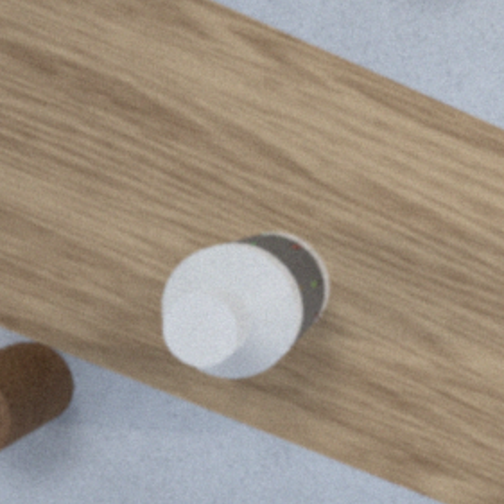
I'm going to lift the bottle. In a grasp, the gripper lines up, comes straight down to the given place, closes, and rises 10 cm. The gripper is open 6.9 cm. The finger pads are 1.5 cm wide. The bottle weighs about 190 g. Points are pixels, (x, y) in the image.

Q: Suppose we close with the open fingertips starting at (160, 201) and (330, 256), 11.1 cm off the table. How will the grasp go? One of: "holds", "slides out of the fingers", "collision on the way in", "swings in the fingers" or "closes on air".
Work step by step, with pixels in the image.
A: Way in: clear.
Between the pads: nothing. They close 1.7 cm to the side of it.
Answer: closes on air
